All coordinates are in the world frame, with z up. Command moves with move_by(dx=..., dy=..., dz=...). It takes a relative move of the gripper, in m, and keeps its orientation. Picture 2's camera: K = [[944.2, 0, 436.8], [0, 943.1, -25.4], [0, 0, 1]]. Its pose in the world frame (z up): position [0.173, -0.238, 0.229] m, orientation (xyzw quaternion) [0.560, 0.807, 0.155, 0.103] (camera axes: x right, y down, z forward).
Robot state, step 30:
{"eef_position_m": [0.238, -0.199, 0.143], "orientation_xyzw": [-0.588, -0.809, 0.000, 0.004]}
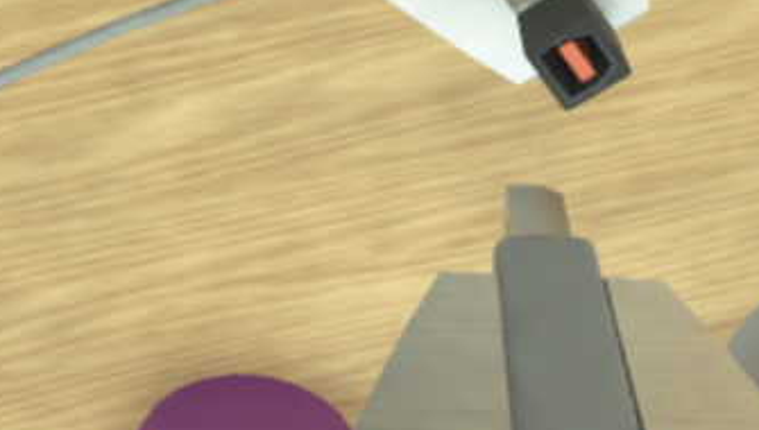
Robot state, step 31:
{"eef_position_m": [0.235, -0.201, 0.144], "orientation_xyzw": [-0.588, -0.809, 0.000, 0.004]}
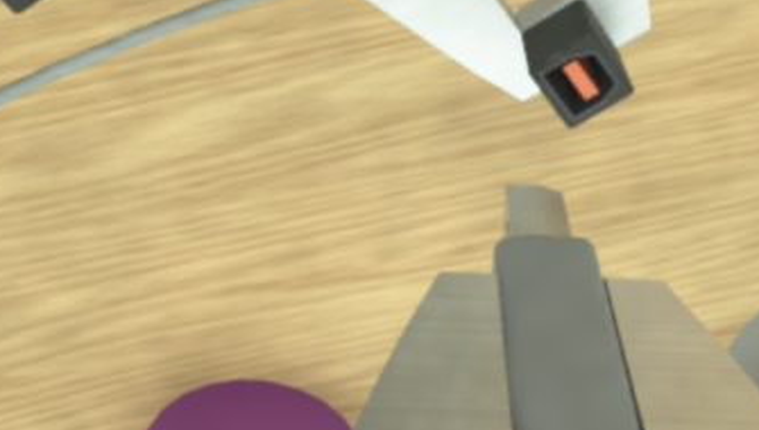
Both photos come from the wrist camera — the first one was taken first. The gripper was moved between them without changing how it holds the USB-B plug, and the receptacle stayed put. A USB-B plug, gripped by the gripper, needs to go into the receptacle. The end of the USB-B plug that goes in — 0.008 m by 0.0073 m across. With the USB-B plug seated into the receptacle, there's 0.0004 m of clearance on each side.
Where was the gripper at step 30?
[0.238, -0.199, 0.143]
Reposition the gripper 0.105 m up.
move_by(dx=0.000, dy=0.000, dz=0.105)
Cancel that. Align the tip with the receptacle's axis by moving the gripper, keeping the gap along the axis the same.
move_by(dx=-0.009, dy=0.006, dz=0.000)
